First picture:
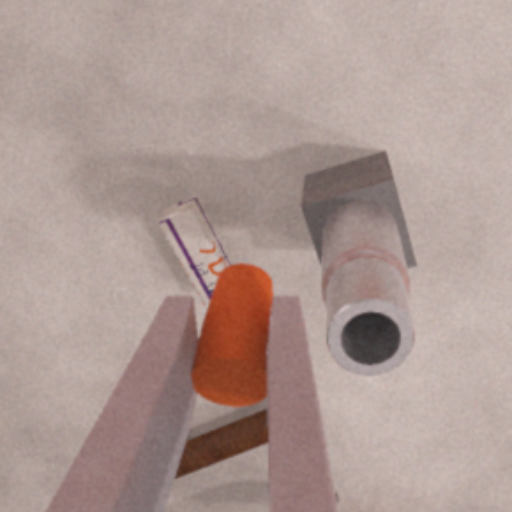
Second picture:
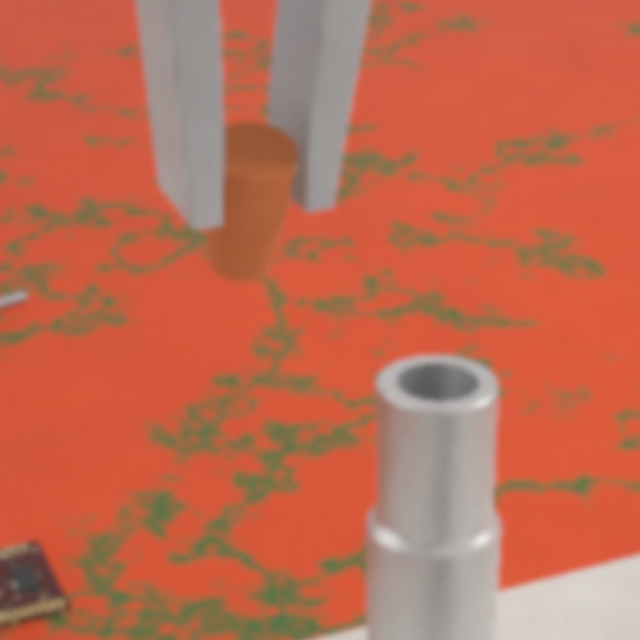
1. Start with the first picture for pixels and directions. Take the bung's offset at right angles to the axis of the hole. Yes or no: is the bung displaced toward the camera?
Yes
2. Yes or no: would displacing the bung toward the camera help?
No
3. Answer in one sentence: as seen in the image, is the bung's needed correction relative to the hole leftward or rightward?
Its needed correction is rightward.
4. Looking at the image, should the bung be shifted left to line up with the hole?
No
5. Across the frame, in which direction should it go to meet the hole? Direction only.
right
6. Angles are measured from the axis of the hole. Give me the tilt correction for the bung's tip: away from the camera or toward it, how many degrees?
Away from the camera, 22°
